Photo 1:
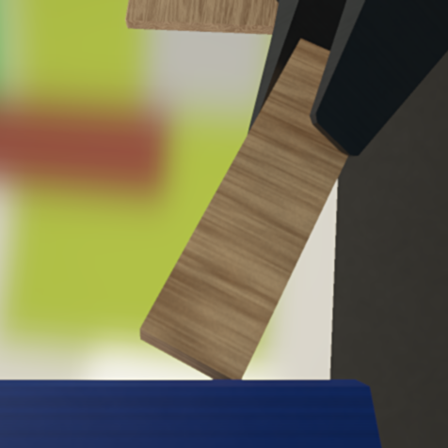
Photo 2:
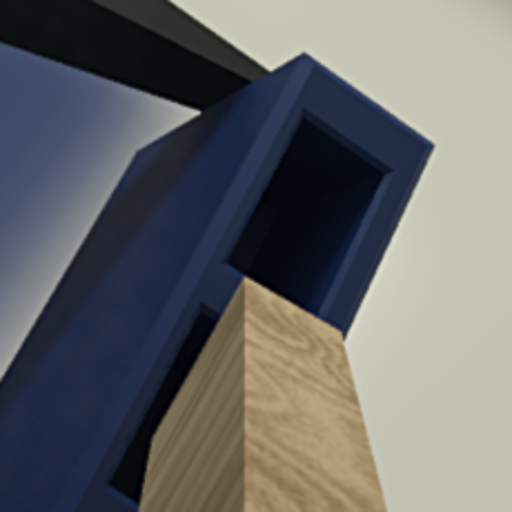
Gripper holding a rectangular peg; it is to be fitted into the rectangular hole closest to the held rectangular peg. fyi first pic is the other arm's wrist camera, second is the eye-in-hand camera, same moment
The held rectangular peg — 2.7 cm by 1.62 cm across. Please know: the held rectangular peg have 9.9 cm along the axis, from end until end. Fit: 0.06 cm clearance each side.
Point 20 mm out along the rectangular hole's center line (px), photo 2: [258, 424]
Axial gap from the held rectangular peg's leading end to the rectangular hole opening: 8.2 mm
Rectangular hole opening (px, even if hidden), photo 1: [213, 392]
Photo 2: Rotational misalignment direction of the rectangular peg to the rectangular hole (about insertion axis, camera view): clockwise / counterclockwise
counterclockwise
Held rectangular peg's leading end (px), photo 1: [186, 359]
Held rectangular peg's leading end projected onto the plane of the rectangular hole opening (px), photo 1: [187, 392]
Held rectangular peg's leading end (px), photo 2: [246, 384]
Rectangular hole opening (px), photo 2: [205, 425]
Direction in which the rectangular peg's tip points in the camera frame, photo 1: [-0.48, 0.82, -0.30]
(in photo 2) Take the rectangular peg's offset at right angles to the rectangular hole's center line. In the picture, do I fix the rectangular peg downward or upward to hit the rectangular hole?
Fix it downward in the picture.
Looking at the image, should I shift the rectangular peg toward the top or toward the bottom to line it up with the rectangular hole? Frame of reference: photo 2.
Shift it toward the bottom of the image.
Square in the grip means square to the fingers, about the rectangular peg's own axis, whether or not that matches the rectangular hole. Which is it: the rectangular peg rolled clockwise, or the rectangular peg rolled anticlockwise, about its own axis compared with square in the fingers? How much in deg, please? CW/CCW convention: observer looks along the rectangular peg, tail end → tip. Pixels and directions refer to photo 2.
30° clockwise
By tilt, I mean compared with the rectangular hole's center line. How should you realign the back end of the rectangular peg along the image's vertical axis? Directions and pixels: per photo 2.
Tilt it up
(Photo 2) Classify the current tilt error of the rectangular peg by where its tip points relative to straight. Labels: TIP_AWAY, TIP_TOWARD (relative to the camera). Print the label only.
TIP_AWAY
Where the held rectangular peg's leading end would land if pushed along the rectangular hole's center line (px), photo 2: [225, 386]
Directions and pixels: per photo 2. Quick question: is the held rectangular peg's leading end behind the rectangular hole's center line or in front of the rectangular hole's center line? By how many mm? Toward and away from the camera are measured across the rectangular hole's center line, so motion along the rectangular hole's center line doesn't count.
3.5 mm behind
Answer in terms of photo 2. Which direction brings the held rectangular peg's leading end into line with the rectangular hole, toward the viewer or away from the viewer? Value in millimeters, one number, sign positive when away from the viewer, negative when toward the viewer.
-3.5
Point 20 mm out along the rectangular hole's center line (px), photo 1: [209, 315]
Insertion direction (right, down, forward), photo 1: [0.00, 0.87, -0.50]
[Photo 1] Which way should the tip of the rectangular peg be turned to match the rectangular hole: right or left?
Right
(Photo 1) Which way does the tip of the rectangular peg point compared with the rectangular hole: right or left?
Left
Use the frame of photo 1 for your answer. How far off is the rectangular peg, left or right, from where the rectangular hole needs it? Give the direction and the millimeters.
6.4 mm left
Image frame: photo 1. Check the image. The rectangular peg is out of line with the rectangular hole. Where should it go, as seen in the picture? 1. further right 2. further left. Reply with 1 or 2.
1
